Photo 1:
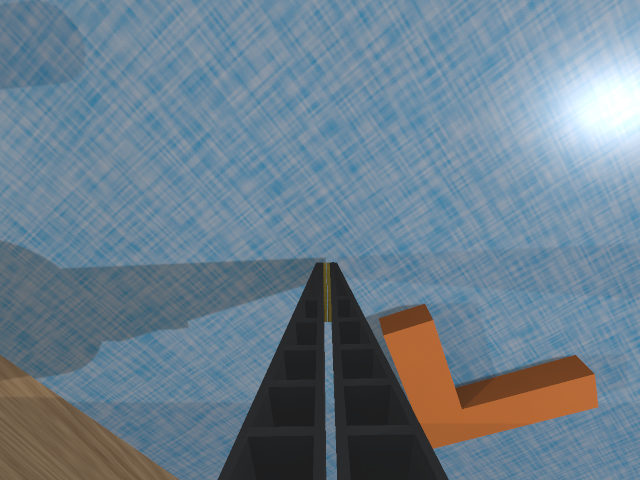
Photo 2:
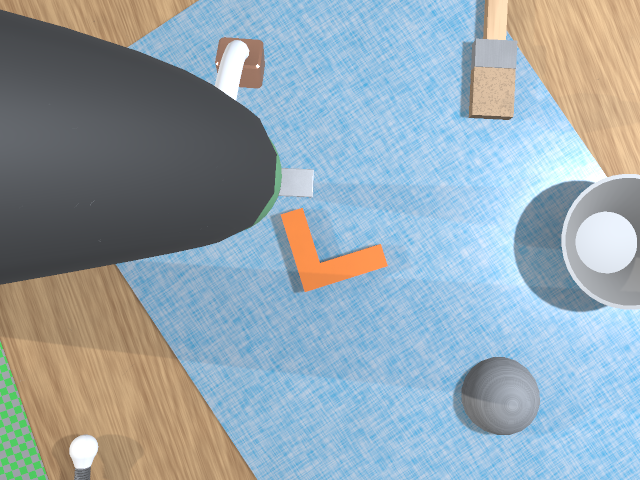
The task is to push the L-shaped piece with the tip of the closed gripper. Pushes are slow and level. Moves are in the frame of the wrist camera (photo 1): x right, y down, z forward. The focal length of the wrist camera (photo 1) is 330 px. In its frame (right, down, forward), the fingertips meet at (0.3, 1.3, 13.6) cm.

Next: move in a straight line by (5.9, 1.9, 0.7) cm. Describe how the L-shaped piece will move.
It slides, and turns clockwise by about 15° (seen from above).

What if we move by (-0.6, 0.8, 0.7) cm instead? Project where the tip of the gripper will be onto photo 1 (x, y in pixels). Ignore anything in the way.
(311, 289)
